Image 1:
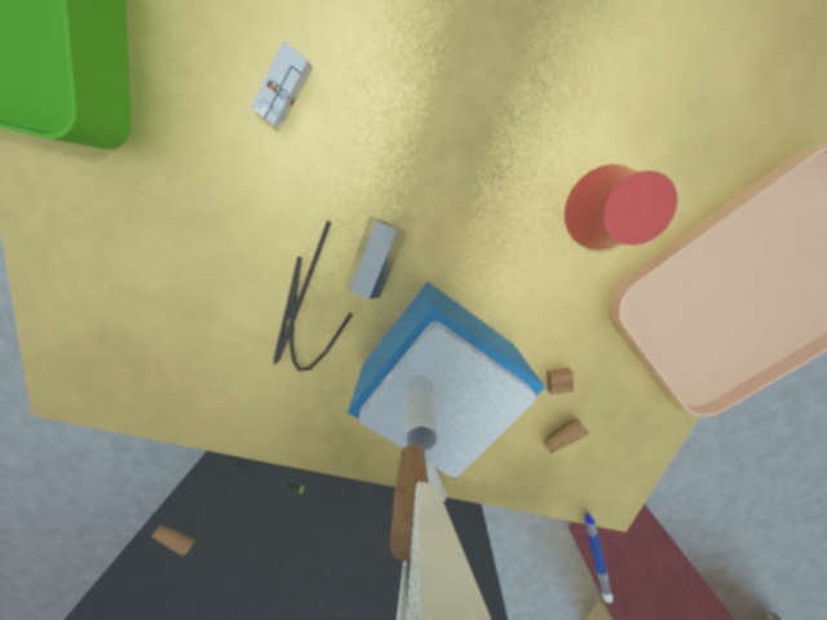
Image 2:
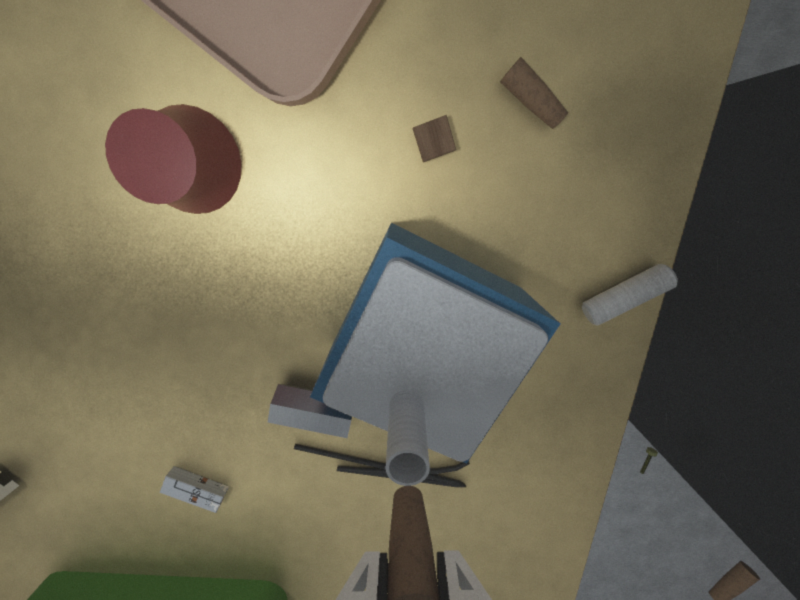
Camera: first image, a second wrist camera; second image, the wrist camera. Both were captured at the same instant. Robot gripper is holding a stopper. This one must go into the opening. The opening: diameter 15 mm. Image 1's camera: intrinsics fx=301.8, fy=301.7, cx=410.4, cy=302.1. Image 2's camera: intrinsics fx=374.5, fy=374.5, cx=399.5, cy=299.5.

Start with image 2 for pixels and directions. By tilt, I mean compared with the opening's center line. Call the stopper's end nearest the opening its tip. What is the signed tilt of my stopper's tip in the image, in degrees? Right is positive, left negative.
-2°
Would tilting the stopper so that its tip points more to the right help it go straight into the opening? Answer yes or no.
yes
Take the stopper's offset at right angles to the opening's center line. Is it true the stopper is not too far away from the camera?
No
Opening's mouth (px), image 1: (421, 438)
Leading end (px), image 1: (412, 453)
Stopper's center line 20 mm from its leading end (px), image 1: (412, 493)
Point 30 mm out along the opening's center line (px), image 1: (423, 494)
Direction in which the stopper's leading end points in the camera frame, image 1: [0.01, -0.33, 0.94]
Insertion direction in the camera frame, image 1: [0.01, -0.31, 0.95]
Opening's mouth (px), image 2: (407, 468)
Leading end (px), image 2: (408, 497)
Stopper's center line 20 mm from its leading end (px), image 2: (410, 546)
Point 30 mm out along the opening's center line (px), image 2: (408, 536)
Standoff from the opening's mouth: 10.0 mm
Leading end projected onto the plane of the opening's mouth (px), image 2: (407, 477)
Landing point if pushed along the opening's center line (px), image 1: (412, 437)
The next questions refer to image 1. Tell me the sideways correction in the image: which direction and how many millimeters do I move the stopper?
Right, 4.3 mm
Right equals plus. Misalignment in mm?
-4.3 mm
